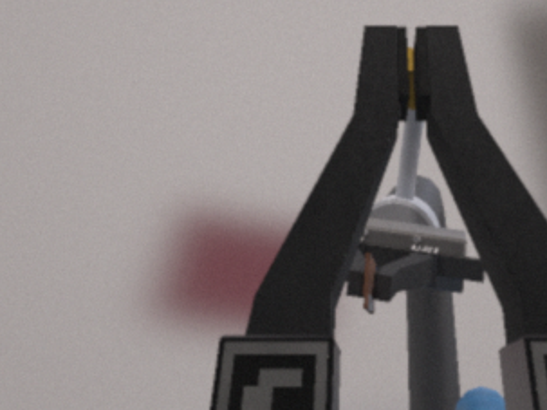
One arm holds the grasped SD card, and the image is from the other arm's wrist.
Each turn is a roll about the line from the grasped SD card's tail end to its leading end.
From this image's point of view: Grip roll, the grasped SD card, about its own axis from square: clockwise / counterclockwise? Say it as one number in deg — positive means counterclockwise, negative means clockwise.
6
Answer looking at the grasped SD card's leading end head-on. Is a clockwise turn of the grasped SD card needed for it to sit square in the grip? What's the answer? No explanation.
yes
